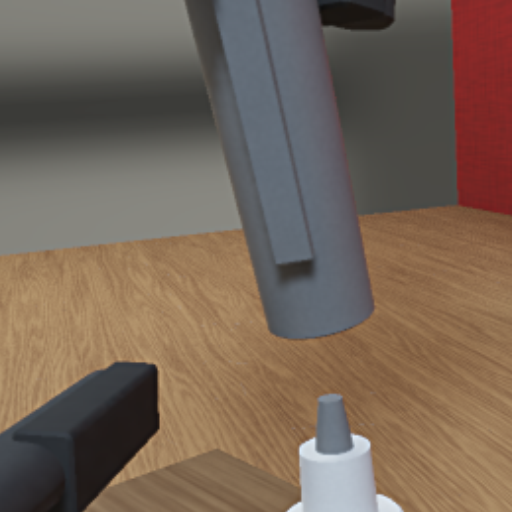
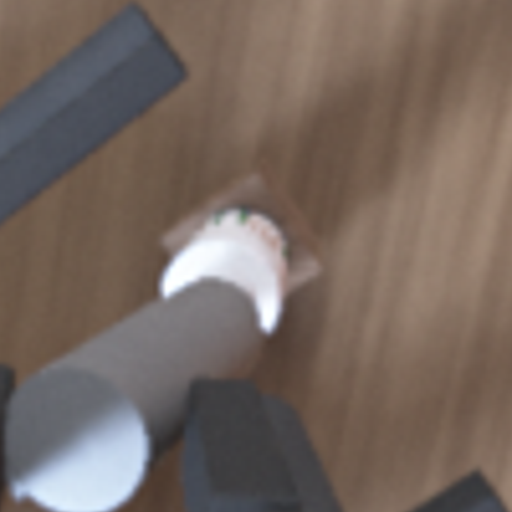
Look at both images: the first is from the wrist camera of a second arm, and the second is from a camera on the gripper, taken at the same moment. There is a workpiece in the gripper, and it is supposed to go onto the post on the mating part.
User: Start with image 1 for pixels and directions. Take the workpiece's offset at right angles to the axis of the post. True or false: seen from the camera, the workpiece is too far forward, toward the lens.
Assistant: False
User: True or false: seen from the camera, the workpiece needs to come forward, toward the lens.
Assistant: True
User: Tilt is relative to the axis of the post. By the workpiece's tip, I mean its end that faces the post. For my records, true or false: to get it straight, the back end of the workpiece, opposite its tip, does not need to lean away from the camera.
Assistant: False
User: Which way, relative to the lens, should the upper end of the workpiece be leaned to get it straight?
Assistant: Away from the lens
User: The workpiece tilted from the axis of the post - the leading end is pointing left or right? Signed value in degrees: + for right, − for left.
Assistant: +7
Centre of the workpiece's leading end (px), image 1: (321, 317)
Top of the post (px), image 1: (330, 398)
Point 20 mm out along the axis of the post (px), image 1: (317, 263)
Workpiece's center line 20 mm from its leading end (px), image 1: (291, 180)
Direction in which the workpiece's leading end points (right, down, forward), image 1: [0.16, 0.88, 0.45]
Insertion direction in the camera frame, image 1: [0.06, 0.94, 0.34]
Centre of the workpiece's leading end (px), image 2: (211, 330)
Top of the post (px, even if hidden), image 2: (209, 323)
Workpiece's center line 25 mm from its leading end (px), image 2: (161, 370)
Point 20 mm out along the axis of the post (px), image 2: (195, 354)
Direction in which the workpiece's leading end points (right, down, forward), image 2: [0.33, -0.26, 0.91]
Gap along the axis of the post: 11.7 mm
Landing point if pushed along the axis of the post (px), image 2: (218, 314)
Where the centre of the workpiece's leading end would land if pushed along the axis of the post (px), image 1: (328, 393)
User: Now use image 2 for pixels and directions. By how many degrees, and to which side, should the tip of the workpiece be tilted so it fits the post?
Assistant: 9° to the left
